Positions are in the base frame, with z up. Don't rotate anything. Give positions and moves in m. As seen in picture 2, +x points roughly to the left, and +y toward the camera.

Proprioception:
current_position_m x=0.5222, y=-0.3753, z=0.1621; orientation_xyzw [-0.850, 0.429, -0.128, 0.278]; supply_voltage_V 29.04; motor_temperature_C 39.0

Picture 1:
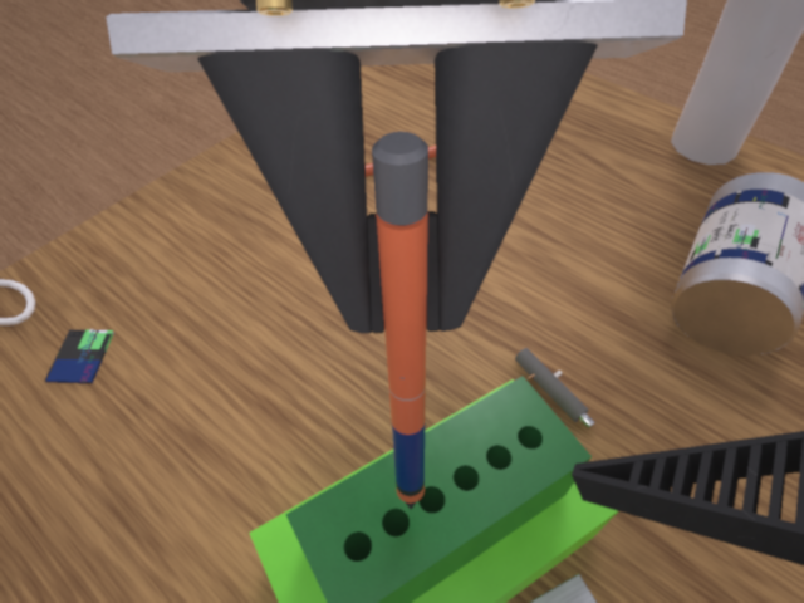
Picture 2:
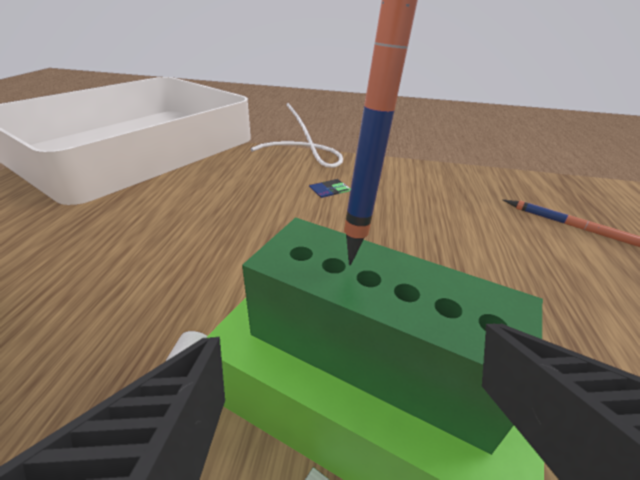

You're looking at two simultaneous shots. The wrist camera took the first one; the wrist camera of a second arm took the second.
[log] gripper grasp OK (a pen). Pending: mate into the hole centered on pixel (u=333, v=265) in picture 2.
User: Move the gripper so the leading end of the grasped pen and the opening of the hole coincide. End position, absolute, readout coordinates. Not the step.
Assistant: x=0.5276, y=-0.3770, z=0.1597
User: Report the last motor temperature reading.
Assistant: 39.0 C
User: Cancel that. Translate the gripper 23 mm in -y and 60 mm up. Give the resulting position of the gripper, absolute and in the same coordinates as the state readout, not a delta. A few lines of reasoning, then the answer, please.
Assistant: Now at x=0.5222, y=-0.3753, z=0.1621
Move by x=0.0000, y=-0.0230, z=0.0600
x: 0.5222 + 0.0000 = 0.5222
y: -0.3753 - 0.0230 = -0.3983
z: 0.1621 + 0.0600 = 0.2221
Final answer: x=0.5222, y=-0.3983, z=0.2221
